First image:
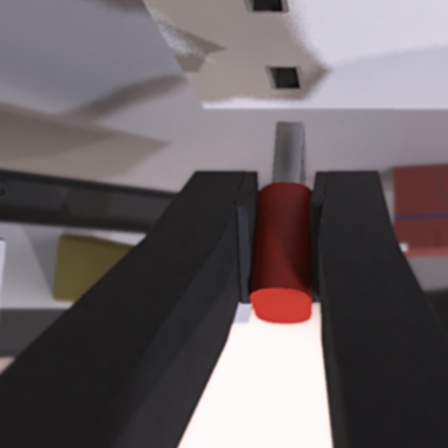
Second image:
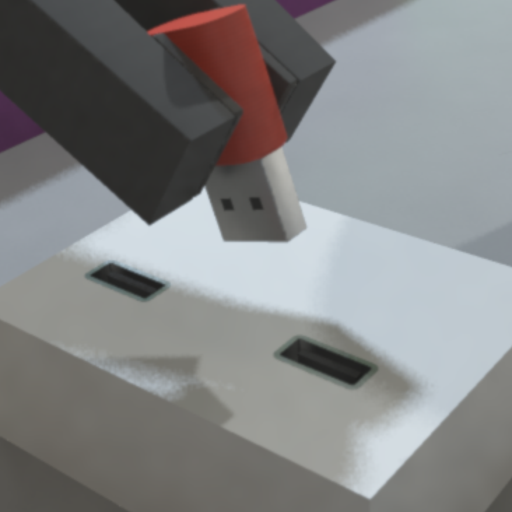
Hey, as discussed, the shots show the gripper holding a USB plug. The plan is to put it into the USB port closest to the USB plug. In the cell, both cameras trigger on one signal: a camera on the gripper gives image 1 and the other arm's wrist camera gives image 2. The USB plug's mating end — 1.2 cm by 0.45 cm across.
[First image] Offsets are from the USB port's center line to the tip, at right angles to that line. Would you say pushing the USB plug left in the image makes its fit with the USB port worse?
No
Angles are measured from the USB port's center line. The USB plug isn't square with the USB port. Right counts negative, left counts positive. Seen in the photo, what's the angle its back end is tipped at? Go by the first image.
2°
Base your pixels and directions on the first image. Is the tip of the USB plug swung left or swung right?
It's swung right.
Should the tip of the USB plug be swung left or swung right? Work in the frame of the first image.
It should be swung left.
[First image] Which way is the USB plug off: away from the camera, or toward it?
toward
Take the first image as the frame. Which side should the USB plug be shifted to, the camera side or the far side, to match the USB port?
The far side, 11.1 mm.
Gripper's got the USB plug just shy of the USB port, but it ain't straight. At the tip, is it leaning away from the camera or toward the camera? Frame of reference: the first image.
Away
